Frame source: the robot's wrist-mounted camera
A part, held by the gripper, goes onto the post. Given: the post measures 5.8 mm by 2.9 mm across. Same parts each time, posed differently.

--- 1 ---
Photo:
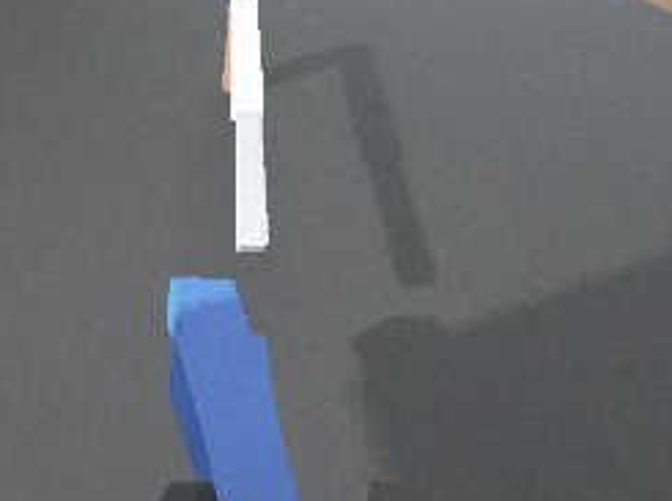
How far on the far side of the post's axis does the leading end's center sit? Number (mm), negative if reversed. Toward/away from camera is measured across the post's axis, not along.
-1
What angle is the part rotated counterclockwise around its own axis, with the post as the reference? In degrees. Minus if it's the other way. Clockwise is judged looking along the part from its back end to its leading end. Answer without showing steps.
-3
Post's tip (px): (252, 248)

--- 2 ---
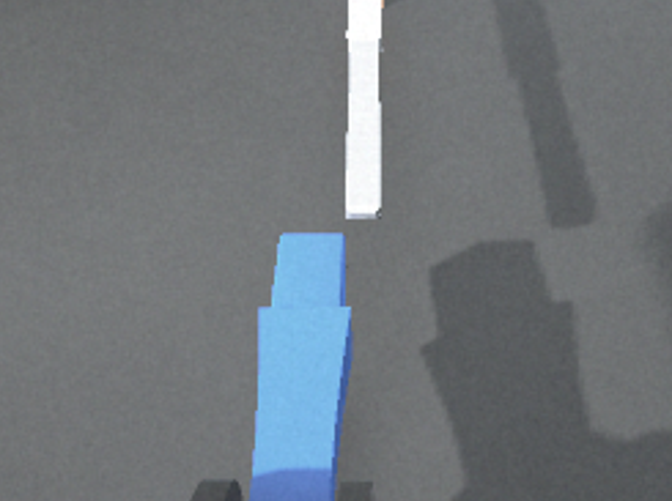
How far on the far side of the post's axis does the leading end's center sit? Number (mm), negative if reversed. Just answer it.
8
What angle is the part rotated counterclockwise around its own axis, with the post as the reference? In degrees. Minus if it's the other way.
0
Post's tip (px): (362, 215)

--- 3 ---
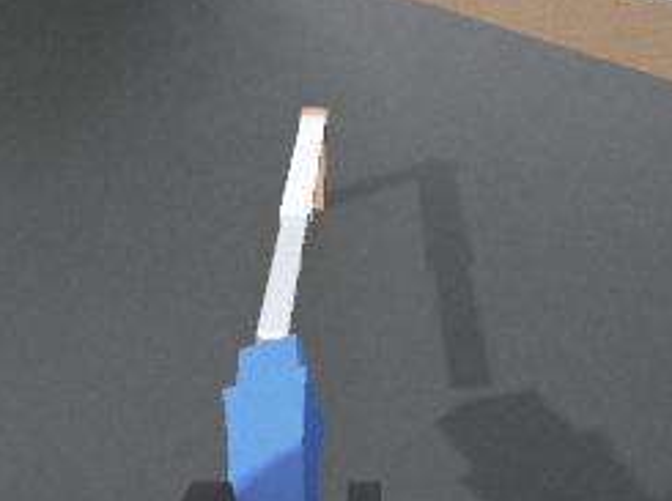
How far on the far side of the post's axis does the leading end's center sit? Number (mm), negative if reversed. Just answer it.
-1
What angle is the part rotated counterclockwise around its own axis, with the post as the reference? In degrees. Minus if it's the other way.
18
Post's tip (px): (271, 341)
